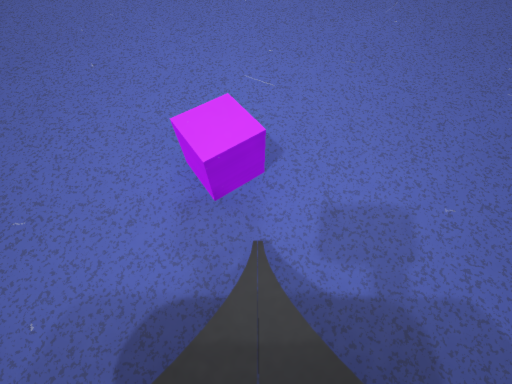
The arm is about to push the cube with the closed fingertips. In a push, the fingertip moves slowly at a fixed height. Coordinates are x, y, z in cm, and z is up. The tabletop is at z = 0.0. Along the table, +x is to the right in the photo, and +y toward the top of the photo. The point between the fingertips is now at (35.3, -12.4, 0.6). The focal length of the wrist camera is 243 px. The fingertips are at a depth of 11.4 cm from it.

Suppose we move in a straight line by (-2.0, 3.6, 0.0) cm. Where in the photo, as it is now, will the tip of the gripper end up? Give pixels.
(220, 180)

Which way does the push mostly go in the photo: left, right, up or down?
up

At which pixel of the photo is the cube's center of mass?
(221, 147)

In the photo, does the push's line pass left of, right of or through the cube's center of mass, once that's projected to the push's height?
Left of it

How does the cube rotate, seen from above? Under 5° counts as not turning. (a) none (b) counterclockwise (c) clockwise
c

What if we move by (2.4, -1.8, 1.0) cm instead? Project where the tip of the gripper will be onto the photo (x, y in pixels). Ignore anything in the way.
(318, 279)

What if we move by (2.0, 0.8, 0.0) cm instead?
(298, 227)

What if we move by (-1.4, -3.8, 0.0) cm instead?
(221, 339)

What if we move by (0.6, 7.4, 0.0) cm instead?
(266, 130)
